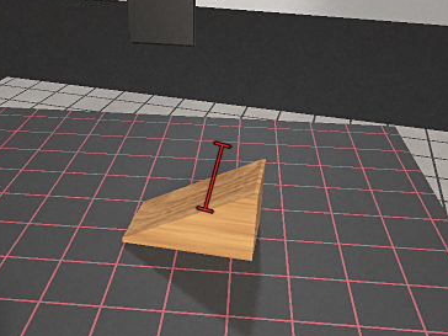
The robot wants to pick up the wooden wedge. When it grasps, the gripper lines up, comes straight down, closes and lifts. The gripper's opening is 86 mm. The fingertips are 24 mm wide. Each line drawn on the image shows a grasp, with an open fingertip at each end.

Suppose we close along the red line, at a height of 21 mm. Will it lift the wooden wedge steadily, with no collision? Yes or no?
No
